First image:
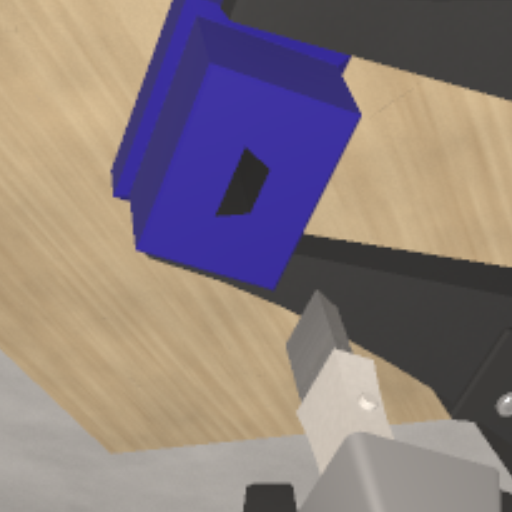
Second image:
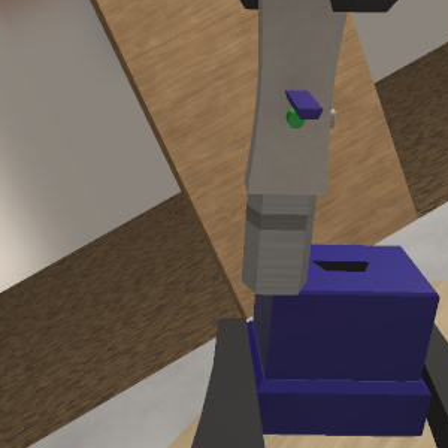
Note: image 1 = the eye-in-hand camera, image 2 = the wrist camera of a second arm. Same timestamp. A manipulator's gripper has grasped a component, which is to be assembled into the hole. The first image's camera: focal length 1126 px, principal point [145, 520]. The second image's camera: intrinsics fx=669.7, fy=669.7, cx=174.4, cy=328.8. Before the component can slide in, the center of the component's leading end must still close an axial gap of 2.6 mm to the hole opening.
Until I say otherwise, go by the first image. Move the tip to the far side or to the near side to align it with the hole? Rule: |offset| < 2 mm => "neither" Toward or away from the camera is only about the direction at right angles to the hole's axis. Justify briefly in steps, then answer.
The first image: tip at [313, 320], hole at [245, 187]
The second image: tip at [275, 289], hole at [343, 266]
Let g be the gap along the axis, d the offset away from the first image's camera, and s the offset to the right in the first image
s ≈ 3.0 mm
In the first image it looks 16.9 mm out along the axis: 0.46 g + 0.89 d - 0.02 s = 16.9
In the second image it looks -3.9 mm out along the axis: 0.92 g - 0.32 d - 0.22 s = -3.9
Solving: g = 2.6 mm, d = 17.7 mm
Answer: Near side
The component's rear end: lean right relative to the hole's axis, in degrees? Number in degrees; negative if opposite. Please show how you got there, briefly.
Tip at [313, 320]
30 mm back along its center line: [366, 489]
If it were straight, that would be at [365, 487]
The difference has a component of 0.2 px right
At about 10.36 px/mm, that's 0.2 / 10.36 = 0.0 mm
Its rear end leans asin(0.0 / 30) = 0° that way
Answer: 0
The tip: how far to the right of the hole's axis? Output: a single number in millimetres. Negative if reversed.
3.0
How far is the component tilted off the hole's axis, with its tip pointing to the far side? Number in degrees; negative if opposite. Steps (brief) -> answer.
Tip at [313, 320]
30 mm back along its center line: [366, 489]
If it were straight, that would be at [365, 487]
The difference has a component of 2.6 px to the far side
At about 7.33 px/mm, that's 2.6 / 7.33 = 0.4 mm
Its rear end leans asin(0.4 / 30) = 1° that way, so its tip points to the near side
Answer: -1
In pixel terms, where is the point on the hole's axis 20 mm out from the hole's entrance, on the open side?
[271, 282]
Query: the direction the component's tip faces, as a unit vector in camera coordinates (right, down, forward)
[-0.07, -0.69, 0.72]
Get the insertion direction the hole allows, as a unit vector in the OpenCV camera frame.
[-0.06, -0.68, 0.73]
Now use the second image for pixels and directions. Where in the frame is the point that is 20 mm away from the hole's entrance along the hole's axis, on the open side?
[364, 125]
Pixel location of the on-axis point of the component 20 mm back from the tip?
[290, 126]
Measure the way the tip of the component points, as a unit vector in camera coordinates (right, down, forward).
[-0.01, 0.87, 0.49]
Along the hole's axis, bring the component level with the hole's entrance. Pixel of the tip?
[273, 307]
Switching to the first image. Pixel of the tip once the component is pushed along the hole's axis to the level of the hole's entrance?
[309, 308]
